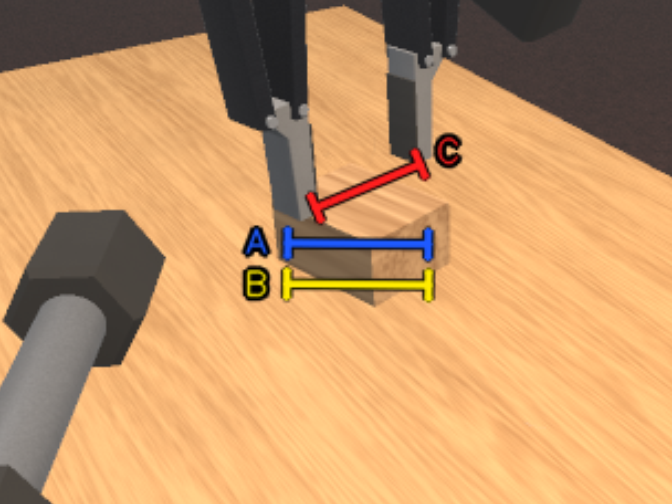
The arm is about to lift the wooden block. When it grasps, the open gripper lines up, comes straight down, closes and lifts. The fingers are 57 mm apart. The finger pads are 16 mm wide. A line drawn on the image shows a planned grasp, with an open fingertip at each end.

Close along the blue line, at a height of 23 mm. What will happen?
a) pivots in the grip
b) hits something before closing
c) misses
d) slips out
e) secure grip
d
